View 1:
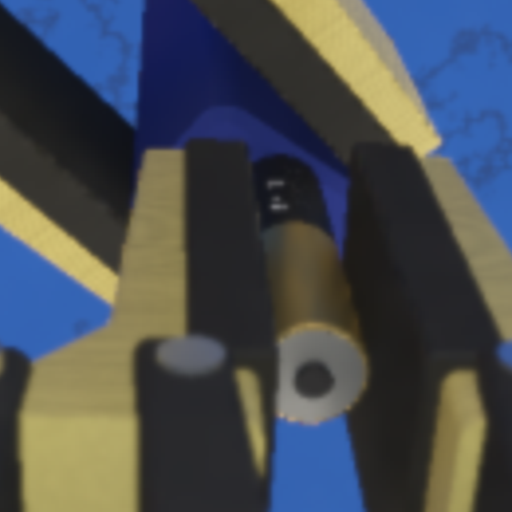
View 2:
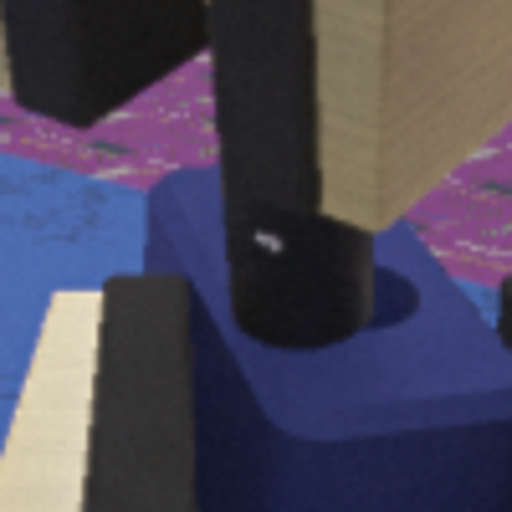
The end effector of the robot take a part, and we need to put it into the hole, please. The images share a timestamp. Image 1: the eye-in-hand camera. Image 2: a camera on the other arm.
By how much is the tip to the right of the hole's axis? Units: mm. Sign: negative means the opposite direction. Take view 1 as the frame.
1.0

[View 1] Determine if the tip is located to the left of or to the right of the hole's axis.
Right

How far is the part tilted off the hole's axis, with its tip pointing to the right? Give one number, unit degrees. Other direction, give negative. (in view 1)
-2

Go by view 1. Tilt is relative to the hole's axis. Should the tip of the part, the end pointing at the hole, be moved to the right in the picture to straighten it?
Yes

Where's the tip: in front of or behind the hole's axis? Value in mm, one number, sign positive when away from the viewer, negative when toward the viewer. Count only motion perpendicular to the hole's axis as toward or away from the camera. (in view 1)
-5.7

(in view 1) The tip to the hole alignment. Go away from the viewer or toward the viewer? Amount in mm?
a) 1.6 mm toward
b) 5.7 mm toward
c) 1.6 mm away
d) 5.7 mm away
d

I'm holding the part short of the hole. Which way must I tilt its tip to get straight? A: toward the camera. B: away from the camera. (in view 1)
A

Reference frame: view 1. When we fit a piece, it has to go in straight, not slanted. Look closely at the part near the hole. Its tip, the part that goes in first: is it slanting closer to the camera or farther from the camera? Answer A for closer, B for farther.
B
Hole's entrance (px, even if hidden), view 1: (273, 228)
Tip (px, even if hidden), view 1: (278, 193)
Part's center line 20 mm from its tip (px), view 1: (291, 264)
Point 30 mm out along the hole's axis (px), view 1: (289, 388)
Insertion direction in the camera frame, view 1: [-0.01, -0.57, 0.82]
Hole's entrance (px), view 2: (348, 293)
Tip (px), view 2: (302, 308)
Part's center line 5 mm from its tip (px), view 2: (299, 253)
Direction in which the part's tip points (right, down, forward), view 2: [0.05, 0.74, 0.67]
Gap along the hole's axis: 1.0 mm
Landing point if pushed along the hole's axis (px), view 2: (301, 320)
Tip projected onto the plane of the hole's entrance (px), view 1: (277, 189)

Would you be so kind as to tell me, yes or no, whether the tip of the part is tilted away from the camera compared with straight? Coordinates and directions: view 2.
Yes

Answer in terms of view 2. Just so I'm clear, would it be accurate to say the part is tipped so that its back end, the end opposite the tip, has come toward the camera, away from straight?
Yes

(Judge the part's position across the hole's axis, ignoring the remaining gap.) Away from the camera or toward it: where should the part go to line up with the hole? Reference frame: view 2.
Away from it
